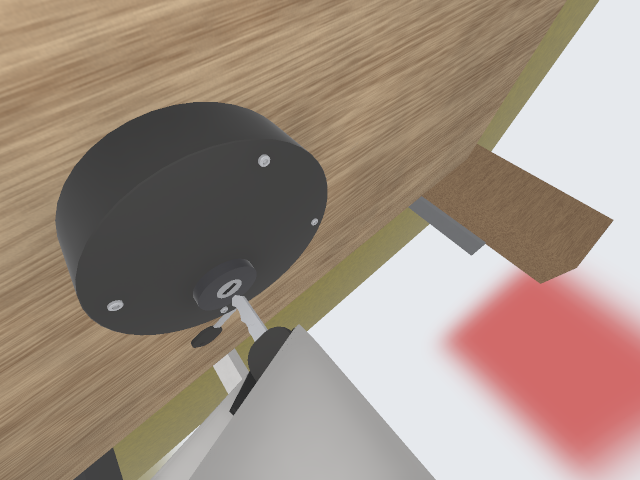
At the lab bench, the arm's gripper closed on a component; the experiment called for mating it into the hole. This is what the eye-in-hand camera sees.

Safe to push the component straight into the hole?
Yes. It's lined up and straight, so guide it straight in.
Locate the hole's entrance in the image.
(229, 288)
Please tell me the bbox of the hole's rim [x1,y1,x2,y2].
[222, 282, 237, 294]
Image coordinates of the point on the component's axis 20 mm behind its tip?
(256, 329)
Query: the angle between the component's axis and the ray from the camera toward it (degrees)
65
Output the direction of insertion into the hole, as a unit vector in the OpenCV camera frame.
[-0.64, -0.66, 0.40]
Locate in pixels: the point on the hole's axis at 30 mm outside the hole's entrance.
(262, 337)
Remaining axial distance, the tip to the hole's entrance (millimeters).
5.2 mm
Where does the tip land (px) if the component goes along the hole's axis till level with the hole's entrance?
(229, 288)
